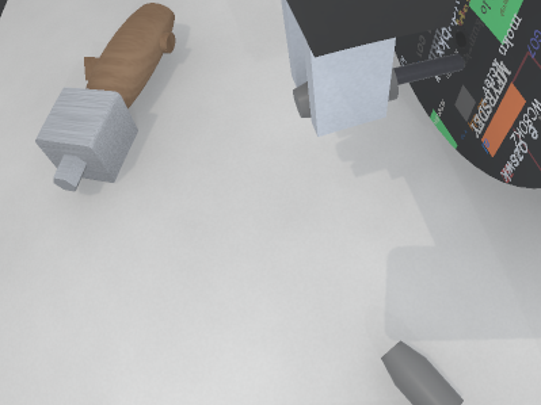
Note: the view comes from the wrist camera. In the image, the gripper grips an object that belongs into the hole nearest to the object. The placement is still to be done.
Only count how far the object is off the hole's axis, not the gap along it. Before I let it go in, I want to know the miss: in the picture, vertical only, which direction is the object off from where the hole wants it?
Down
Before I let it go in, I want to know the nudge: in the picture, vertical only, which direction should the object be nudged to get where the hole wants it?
Up
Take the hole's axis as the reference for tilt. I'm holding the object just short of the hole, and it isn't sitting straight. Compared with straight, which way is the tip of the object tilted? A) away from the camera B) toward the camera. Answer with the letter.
B
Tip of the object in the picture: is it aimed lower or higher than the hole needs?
lower
